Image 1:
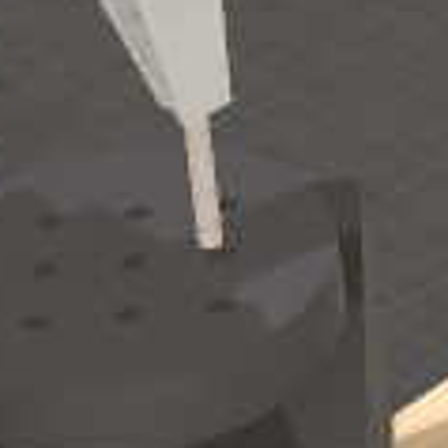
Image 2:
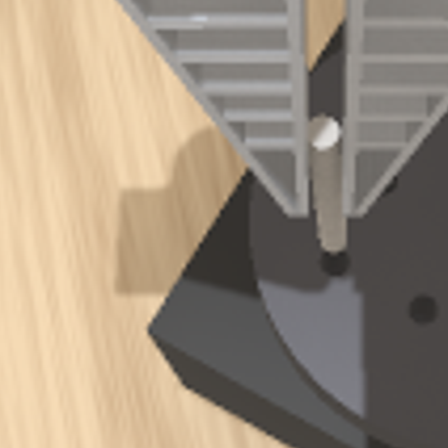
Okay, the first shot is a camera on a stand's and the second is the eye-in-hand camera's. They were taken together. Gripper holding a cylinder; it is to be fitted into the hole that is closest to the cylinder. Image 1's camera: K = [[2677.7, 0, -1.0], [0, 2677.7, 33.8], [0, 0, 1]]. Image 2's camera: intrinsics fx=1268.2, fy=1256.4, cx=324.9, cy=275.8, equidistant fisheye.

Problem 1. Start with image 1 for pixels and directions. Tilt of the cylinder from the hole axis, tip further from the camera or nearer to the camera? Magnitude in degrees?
1 degree further

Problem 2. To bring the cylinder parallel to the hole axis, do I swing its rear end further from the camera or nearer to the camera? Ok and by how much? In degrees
1 degree further

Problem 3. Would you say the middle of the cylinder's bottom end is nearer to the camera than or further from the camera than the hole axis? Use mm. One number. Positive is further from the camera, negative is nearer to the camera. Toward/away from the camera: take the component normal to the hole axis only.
-0.2

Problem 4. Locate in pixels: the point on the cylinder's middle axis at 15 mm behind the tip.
[203, 179]

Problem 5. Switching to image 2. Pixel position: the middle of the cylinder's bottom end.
[333, 239]

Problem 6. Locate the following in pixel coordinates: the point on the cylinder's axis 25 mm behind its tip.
[329, 200]

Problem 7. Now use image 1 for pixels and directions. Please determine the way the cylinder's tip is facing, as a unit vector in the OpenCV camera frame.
[0.14, 0.87, 0.48]

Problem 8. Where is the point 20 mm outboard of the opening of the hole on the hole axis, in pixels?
[206, 224]

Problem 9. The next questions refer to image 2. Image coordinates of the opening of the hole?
[335, 262]

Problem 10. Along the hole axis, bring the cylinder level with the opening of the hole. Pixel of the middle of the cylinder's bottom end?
[333, 263]

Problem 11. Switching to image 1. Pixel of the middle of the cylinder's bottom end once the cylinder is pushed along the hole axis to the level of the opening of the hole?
[221, 306]

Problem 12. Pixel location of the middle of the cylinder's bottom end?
[210, 242]

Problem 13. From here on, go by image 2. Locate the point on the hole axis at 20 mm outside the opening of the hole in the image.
[335, 231]

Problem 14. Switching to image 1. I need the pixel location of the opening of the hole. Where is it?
[220, 306]

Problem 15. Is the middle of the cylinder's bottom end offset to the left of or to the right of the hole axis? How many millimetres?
0.3 mm right

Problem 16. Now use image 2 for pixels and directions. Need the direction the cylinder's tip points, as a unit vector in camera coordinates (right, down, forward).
[0.03, 0.23, 0.97]

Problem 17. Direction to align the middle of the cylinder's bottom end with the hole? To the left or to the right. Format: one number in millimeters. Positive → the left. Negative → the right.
-0.3

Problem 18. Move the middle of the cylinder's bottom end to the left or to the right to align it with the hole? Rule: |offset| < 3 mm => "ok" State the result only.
ok
